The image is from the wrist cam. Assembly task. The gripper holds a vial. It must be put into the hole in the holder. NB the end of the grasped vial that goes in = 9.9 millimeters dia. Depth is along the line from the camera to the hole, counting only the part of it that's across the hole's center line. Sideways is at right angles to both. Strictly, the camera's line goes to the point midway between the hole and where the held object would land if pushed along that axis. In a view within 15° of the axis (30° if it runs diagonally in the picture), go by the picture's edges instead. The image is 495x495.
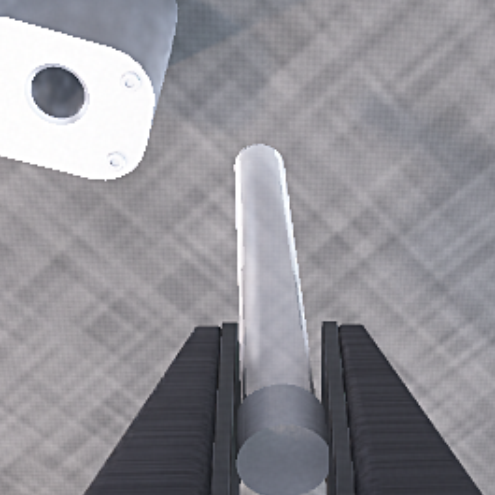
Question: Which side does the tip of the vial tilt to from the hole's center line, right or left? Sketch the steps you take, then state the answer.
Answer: Tip at [259, 165]
50 mm back along its center line: [269, 286]
If it were straight, that would be at [257, 288]
The difference has a component of 11.1 px right
At about 6.23 px/mm, that's 11.1 / 6.23 = 1.8 mm
Its back end leans asin(1.8 / 50) = 2° that way, so its tip points left
Answer: left
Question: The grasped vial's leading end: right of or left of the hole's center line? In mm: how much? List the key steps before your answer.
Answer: Tip at [259, 165], hole at [57, 94]
Gap along the axis ≈ 13.8 mm
Pushed straight in, it lands at [259, 140]
Its miss has a component of 208.0 px right
Scale that way ≈ 5.02 px/mm
Offset = 208.0 / 5.02 = 41.4 mm
Answer: 41.4 mm right
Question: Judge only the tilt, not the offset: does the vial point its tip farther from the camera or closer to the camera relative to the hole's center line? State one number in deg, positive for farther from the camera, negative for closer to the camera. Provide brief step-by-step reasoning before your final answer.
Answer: Tip at [259, 165]
50 mm back along its center line: [269, 286]
If it were straight, that would be at [257, 288]
The difference has a component of 4.5 px closer to the camera
At about 5.49 px/mm, that's 4.5 / 5.49 = 0.8 mm
Its back end leans asin(0.8 / 50) = 1° that way, so its tip points farther from the camera
Answer: 1
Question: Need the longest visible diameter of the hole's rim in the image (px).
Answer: 58
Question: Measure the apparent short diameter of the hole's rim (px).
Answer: 49
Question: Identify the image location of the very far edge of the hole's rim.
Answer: [52, 119]
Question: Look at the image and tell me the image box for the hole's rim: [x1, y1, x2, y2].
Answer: [29, 68, 84, 120]
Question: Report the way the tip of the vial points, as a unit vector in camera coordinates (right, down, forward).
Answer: [-0.14, -0.58, 0.81]
